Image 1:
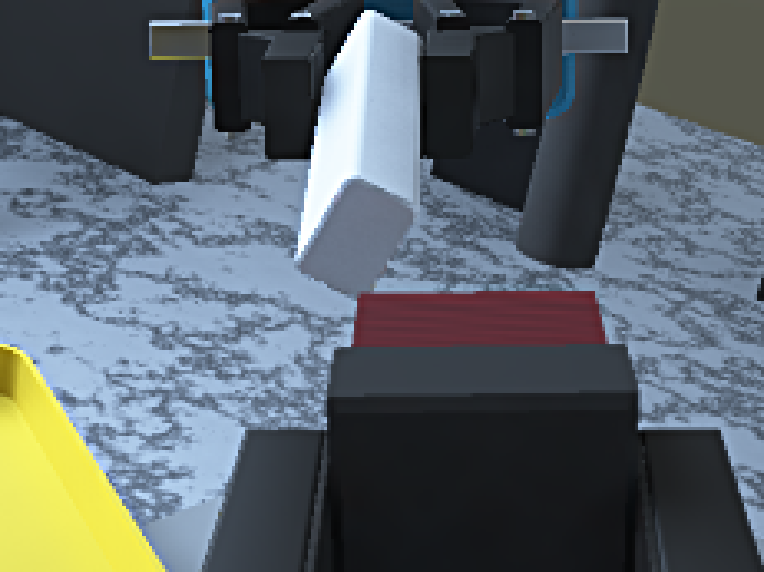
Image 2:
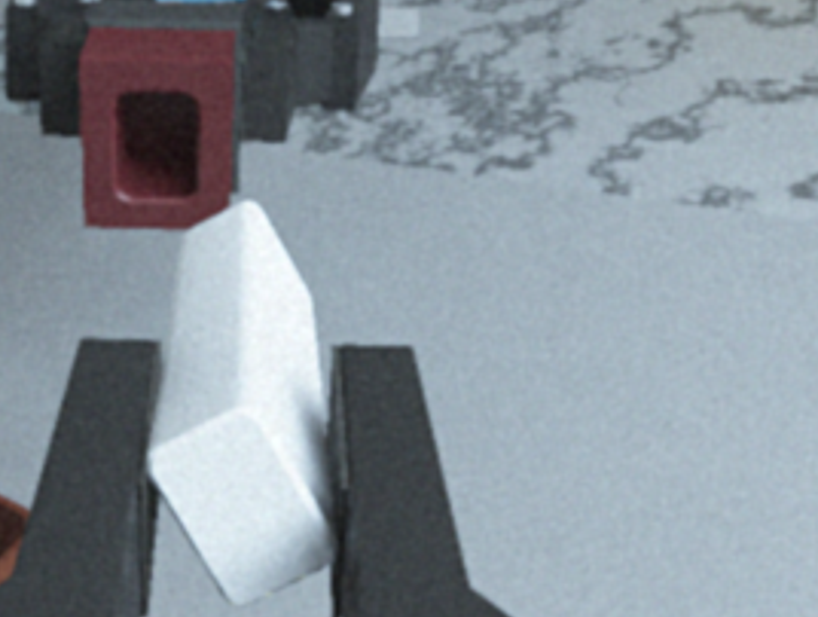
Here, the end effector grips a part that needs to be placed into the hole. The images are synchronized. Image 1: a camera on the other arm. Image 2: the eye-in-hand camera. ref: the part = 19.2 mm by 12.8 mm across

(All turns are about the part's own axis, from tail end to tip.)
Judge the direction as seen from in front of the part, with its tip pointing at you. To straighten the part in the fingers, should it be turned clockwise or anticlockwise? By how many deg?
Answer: 30° anticlockwise

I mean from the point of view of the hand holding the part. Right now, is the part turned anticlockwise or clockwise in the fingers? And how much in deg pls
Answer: 30° anticlockwise

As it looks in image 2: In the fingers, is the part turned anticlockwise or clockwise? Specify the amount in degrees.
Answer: 30° anticlockwise
